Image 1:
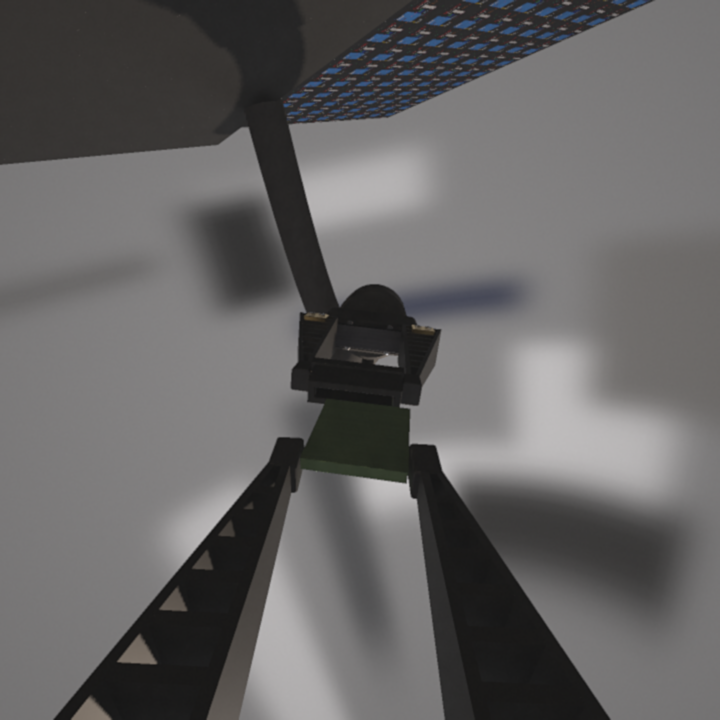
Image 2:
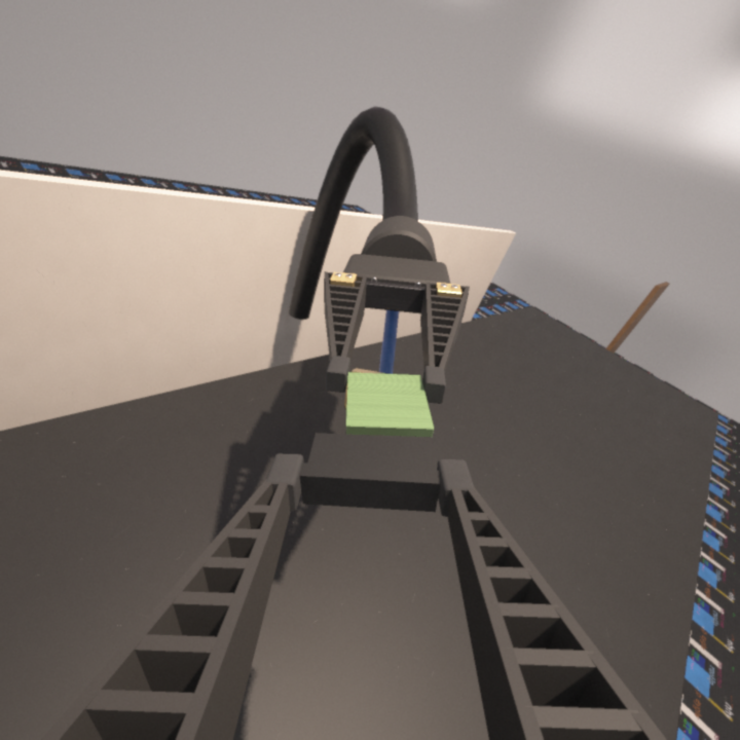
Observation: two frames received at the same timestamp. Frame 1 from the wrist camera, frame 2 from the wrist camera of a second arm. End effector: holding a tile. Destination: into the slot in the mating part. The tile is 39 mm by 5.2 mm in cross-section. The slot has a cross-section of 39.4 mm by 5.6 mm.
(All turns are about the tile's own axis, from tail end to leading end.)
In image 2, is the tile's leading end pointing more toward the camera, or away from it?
toward

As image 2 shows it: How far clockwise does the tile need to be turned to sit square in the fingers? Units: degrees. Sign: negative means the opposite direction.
0

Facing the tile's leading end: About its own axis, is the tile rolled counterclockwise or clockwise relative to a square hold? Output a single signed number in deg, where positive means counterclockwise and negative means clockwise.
0
